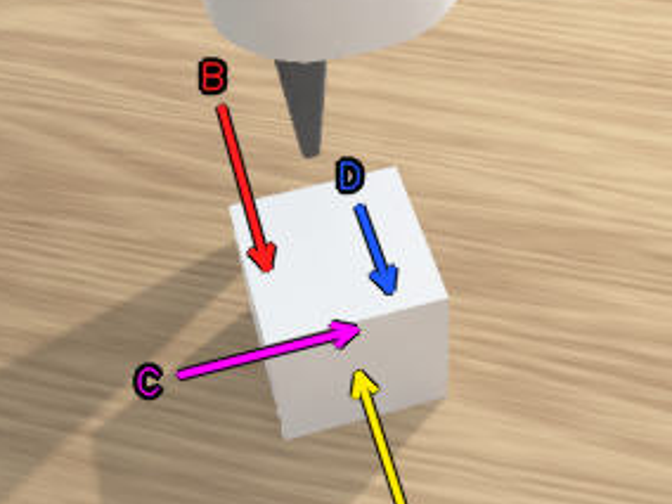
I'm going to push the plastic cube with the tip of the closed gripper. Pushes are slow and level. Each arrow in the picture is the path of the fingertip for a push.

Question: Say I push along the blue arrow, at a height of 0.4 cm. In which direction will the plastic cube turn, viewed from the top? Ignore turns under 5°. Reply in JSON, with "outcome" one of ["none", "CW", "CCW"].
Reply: {"outcome": "CW"}

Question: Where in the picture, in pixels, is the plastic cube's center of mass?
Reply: (340, 303)

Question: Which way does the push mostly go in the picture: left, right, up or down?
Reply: down

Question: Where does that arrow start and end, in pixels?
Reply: From (359, 207) to (389, 289)
